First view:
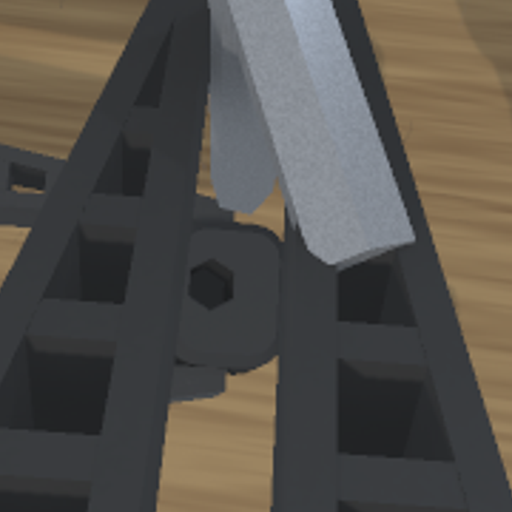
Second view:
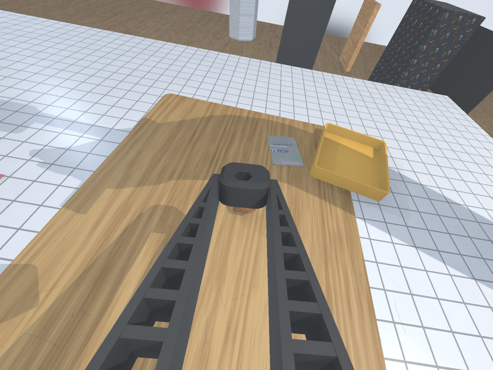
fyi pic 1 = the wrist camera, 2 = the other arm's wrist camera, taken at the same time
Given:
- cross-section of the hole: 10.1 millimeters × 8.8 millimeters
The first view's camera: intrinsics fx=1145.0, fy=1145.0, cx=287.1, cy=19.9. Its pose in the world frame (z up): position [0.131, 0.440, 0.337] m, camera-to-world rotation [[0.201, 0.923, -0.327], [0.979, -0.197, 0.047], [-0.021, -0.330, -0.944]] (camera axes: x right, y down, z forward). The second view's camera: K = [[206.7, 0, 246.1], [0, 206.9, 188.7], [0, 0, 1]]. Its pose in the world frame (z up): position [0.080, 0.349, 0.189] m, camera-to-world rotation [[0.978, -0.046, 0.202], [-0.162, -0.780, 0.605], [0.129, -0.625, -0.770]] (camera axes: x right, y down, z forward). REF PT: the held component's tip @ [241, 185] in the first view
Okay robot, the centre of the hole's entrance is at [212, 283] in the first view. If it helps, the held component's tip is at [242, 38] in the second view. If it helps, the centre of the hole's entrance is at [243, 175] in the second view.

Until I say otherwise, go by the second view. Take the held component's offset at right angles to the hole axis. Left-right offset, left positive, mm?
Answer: 5 mm

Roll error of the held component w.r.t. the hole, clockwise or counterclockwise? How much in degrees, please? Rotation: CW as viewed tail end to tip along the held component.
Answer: counterclockwise, 20°

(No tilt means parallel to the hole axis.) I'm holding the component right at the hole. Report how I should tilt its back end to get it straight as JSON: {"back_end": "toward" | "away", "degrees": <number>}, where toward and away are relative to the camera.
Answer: {"back_end": "away", "degrees": 10}

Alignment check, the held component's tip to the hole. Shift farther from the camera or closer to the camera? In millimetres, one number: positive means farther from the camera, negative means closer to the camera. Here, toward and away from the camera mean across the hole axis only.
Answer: 6

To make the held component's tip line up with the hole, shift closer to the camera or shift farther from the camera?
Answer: farther

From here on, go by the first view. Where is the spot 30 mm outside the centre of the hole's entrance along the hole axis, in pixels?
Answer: [240, 256]

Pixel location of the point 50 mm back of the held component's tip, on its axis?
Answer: [251, 72]

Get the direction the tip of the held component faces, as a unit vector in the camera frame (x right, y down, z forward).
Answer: [-0.06, 0.38, 0.92]

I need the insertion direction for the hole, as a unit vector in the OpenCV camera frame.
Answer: [-0.23, 0.37, 0.90]

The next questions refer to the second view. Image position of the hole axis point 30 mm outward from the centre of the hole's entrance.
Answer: [247, 121]

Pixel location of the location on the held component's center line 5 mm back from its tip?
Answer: [243, 20]

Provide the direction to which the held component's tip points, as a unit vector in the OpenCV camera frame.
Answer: [-0.07, 0.69, 0.72]

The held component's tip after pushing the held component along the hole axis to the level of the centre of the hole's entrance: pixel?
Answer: [234, 180]

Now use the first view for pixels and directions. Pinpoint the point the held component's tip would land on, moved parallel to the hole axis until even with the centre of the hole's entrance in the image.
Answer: [183, 258]
